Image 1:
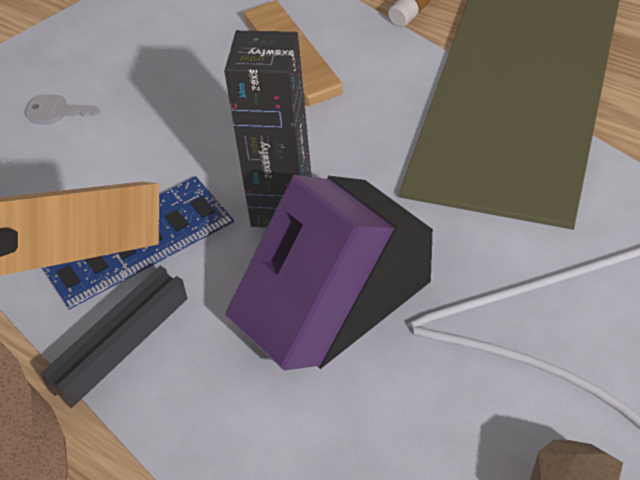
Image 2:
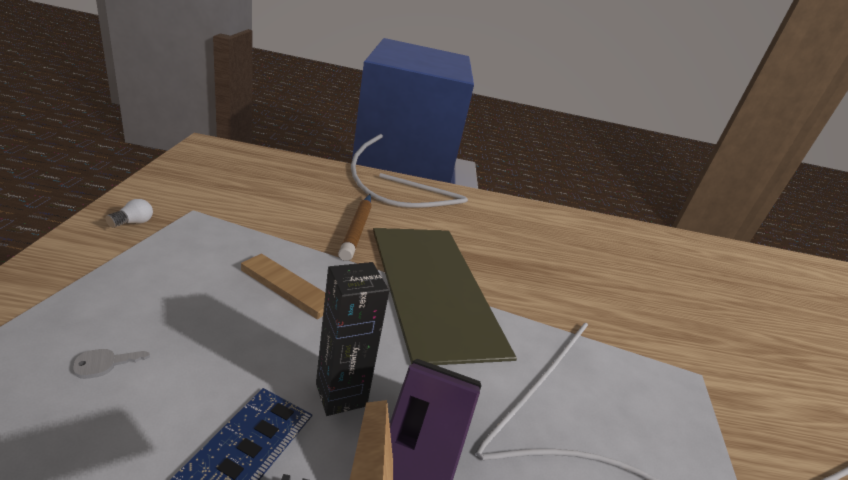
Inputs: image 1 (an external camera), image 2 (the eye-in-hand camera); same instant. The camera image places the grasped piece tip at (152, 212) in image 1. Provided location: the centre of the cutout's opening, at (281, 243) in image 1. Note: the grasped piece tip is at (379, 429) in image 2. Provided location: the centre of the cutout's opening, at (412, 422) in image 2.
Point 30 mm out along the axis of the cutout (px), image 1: (230, 242)
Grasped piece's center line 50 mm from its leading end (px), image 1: (45, 229)
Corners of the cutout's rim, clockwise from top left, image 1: (285, 210), (303, 224), (277, 275), (260, 261)
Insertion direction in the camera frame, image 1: [0.60, 0.02, 0.80]
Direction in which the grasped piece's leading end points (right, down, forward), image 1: [0.50, -0.12, 0.86]
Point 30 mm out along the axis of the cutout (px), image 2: (404, 434)
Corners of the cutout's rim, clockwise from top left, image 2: (410, 395), (429, 402), (414, 450), (394, 442)
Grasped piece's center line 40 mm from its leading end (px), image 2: (375, 472)
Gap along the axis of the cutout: 67.3 mm
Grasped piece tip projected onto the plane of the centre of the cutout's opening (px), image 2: (403, 403)
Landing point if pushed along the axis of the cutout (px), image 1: (277, 219)
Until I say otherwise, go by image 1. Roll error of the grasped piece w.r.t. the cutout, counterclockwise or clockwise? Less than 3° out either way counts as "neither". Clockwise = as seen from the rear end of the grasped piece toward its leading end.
Counterclockwise
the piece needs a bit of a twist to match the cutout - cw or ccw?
cw
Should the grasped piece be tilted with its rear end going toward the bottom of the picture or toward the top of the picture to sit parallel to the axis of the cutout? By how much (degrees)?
Up, 8°
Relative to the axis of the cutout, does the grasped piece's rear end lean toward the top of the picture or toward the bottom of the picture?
Down
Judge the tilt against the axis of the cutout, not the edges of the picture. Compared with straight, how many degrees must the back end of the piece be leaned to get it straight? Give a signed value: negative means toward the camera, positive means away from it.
+7°
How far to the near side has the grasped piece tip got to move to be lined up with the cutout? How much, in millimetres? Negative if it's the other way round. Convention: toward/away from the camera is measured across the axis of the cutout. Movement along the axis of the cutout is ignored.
+2.6
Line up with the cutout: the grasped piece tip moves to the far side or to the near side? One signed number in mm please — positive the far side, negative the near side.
-2.6
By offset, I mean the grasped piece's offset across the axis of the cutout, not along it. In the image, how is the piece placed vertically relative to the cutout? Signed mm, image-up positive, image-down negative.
+9.5 mm
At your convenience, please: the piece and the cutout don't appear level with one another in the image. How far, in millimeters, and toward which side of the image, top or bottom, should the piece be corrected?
Toward the bottom, 9.5 mm
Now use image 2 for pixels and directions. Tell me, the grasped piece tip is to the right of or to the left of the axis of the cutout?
Left
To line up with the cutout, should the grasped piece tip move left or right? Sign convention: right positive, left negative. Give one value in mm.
+4.4
